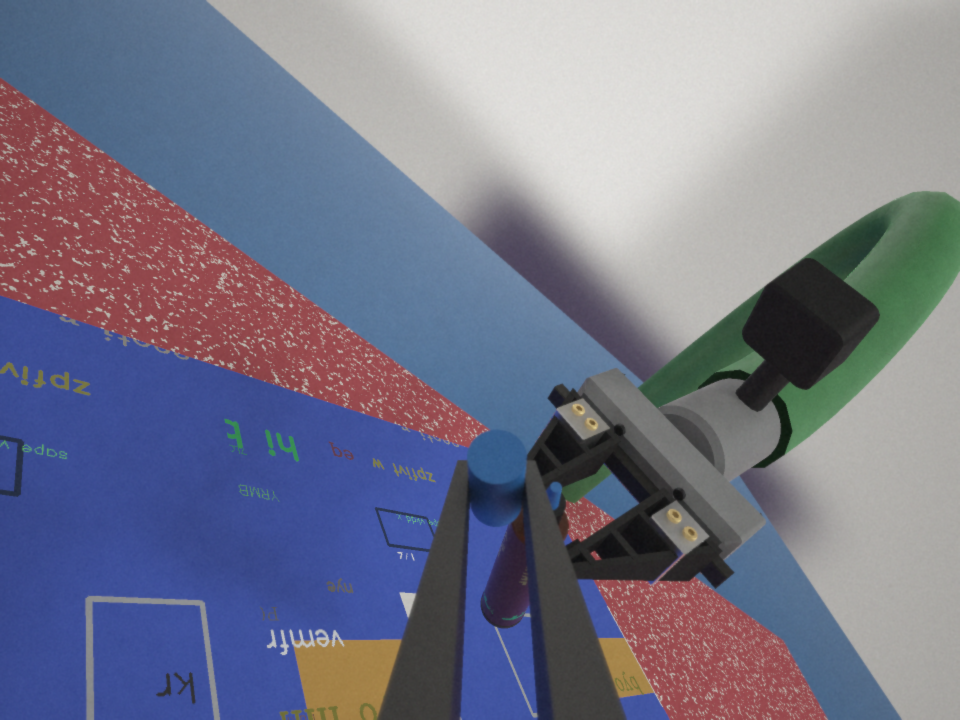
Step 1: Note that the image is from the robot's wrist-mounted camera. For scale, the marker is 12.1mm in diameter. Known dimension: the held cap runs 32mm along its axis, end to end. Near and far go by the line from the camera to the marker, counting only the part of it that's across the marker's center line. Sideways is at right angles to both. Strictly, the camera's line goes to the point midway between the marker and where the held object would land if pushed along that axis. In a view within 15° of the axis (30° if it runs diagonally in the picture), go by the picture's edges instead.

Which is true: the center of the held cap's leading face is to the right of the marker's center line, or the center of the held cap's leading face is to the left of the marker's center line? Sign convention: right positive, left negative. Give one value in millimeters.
-15
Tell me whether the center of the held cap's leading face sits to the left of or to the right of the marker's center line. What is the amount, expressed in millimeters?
15 mm left
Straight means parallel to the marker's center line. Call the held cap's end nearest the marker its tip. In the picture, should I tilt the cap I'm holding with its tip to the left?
Yes
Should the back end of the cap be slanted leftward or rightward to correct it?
It should be slanted rightward.
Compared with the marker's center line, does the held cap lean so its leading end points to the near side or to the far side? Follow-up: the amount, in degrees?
7 degrees to the far side
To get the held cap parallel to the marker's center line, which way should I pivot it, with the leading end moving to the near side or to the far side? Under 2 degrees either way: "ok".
Near side
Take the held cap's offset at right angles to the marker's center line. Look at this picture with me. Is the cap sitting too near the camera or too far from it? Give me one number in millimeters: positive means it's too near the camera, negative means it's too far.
+13 mm
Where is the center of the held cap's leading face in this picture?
[496, 502]
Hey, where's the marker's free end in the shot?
[556, 487]
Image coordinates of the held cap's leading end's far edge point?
[504, 479]
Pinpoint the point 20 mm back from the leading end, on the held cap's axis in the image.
[496, 474]
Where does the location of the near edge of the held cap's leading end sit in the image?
[486, 525]
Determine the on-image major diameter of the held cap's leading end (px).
52
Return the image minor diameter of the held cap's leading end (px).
49
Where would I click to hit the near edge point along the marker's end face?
[554, 492]
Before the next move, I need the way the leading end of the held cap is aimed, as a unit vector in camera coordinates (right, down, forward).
[0.01, 0.56, 0.83]
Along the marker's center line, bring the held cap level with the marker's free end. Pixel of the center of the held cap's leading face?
[495, 503]
